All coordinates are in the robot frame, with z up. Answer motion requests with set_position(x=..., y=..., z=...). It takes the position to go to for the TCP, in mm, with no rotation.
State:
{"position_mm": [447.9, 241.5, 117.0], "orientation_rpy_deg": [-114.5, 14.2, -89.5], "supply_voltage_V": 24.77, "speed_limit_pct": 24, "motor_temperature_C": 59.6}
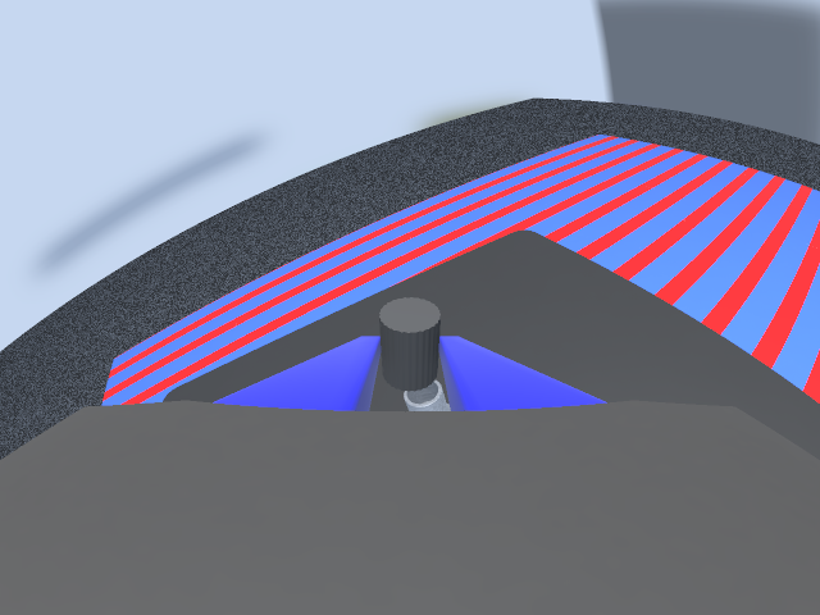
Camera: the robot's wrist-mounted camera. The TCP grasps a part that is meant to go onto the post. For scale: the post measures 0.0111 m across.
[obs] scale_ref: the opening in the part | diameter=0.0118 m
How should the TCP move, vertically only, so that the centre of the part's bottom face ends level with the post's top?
set_position(x=447.9, y=241.5, z=114.0)
